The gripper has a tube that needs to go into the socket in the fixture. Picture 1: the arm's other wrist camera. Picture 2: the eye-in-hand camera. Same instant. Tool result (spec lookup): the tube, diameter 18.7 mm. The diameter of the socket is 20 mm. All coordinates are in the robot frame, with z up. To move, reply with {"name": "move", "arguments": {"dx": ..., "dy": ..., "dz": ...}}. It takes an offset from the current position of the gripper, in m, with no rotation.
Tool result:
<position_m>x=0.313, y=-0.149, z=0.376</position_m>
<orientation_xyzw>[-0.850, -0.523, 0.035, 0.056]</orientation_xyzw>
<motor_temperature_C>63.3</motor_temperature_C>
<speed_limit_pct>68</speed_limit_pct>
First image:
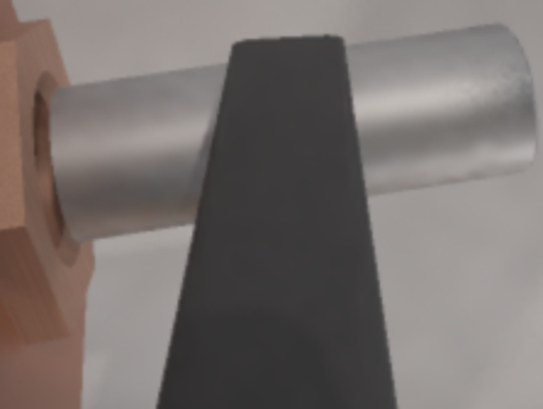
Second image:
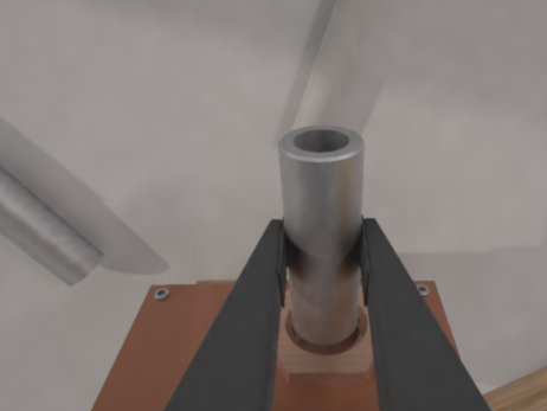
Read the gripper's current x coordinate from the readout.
0.313
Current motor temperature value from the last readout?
63.3 C
